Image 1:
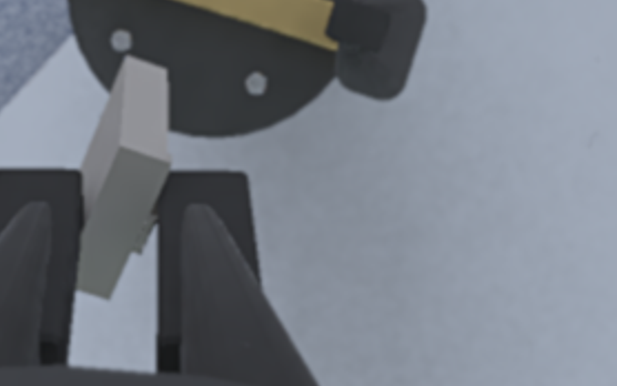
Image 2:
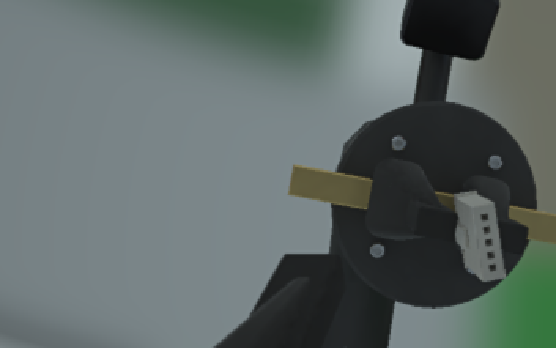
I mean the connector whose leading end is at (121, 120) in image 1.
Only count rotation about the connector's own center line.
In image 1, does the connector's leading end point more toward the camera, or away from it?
Away
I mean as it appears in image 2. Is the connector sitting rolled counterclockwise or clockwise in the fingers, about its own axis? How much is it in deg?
Counterclockwise, 20.7 degrees
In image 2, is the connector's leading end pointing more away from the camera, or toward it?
Toward
